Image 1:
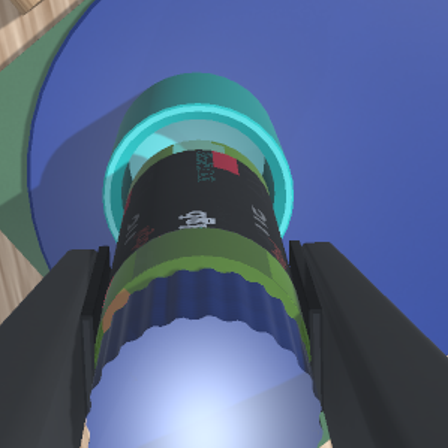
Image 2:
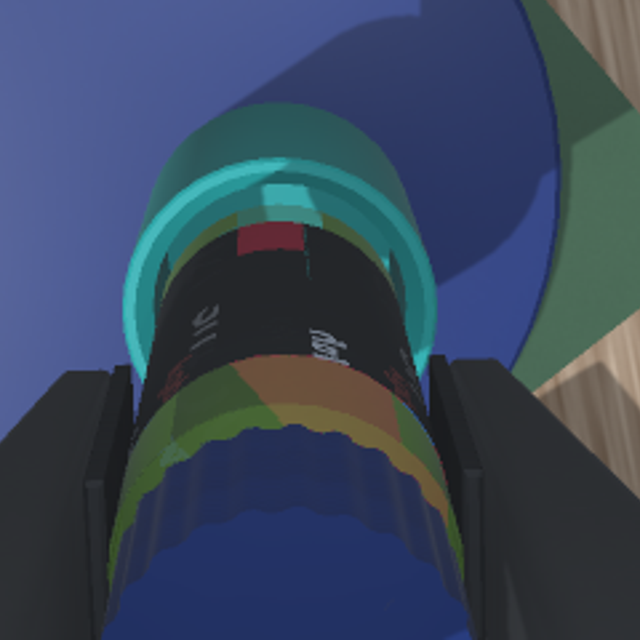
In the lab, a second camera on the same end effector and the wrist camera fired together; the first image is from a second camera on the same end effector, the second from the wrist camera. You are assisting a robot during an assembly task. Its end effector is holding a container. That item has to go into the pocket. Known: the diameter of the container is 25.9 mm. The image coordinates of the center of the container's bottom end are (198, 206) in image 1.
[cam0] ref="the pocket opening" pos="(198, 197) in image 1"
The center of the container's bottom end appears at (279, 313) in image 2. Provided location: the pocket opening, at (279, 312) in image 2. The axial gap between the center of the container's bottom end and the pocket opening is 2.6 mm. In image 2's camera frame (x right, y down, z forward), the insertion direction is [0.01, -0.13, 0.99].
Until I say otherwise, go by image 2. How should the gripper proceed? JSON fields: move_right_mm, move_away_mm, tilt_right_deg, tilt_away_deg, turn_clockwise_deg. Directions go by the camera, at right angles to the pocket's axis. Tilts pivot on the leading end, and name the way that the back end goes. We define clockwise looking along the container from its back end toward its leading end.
{"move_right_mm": 0.1, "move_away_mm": 0.8, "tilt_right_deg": 0, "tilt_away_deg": 0, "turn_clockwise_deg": 0}
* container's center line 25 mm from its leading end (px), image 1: (199, 261)
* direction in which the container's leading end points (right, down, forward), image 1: [0.01, -0.13, 0.99]
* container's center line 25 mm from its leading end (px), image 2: (281, 408)
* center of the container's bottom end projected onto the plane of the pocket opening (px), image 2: (279, 305)
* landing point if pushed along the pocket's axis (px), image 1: (198, 201)
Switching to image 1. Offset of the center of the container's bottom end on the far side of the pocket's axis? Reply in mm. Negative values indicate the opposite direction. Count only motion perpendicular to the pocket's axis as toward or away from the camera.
0.8
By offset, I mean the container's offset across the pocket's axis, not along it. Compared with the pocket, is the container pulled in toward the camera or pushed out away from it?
Pushed out
